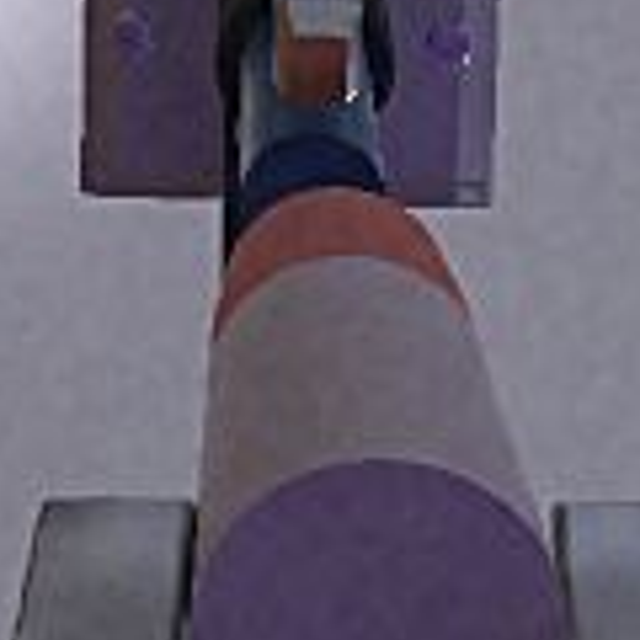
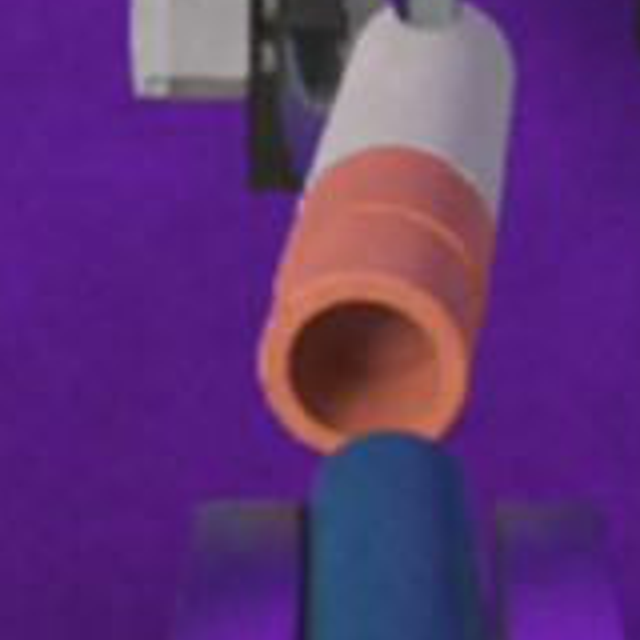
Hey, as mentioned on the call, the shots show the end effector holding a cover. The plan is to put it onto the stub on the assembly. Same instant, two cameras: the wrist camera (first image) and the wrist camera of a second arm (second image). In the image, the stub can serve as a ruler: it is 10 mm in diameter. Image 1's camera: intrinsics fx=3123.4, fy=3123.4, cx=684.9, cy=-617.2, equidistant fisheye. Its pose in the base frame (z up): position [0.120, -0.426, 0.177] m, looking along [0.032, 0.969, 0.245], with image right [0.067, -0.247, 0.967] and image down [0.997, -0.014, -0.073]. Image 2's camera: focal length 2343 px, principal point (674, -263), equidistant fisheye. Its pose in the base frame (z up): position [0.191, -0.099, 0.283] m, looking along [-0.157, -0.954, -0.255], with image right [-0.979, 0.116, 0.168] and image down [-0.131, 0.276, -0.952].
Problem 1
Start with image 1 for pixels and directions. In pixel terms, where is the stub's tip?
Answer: (312, 202)
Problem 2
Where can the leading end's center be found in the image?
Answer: (336, 298)
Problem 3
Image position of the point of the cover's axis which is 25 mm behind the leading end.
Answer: (348, 391)
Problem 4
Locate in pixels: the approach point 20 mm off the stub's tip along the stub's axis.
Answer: (317, 291)
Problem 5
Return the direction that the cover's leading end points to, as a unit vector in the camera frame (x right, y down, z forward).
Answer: [-0.13, 0.08, 0.99]
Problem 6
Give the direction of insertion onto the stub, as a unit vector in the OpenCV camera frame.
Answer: [-0.13, -0.02, 0.99]
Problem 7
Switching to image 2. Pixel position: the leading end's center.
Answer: (363, 370)
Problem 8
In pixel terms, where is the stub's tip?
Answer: (390, 499)
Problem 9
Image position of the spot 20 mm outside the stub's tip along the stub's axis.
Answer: (384, 367)
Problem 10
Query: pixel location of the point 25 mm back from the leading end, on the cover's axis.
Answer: (393, 239)
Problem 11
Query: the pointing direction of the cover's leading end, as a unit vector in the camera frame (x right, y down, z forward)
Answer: [0.03, 0.16, -0.99]
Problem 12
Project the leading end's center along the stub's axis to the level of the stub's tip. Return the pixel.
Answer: (366, 482)
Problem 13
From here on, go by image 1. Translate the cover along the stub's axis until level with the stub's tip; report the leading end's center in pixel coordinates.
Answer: (330, 223)
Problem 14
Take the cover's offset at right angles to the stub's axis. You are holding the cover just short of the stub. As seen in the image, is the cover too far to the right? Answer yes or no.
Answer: Yes
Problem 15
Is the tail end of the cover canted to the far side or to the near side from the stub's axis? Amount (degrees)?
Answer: near side, 6.0°
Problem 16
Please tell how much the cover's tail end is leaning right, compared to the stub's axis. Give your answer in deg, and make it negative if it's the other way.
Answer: 0.5
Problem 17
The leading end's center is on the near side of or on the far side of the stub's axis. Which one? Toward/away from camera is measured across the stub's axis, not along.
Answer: far side
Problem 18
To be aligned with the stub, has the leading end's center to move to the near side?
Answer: yes
